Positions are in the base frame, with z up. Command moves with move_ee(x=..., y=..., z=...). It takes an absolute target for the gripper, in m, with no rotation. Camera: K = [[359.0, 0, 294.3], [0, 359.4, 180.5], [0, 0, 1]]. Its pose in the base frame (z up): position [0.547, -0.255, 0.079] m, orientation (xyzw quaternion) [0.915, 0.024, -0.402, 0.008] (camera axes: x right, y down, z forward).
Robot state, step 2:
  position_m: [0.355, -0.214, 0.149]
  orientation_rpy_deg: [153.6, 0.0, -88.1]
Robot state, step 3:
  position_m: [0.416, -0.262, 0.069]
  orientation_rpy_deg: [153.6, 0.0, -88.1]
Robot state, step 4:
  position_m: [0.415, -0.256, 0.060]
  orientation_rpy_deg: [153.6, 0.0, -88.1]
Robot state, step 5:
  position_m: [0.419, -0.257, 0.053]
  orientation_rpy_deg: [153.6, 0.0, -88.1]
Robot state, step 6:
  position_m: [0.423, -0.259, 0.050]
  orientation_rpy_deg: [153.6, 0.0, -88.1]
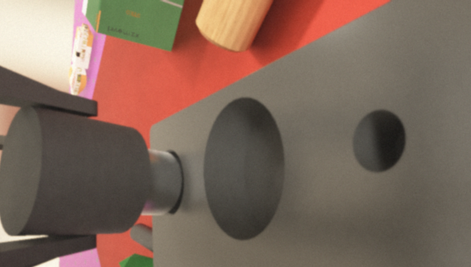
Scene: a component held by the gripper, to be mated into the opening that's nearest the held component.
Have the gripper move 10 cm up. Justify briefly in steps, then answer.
Now at [0.423, -0.259, 0.050]
Move by [0.000, 0.000, 0.100]
x: 0.423 + 0.000 = 0.423
y: -0.259 + 0.000 = -0.259
z: 0.050 + 0.100 = 0.150
Final answer: move_ee(x=0.423, y=-0.259, z=0.150)

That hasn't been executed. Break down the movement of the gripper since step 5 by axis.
[0.004, -0.002, -0.003]

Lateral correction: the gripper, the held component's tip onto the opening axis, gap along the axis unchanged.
move_ee(x=0.420, y=-0.259, z=0.050)
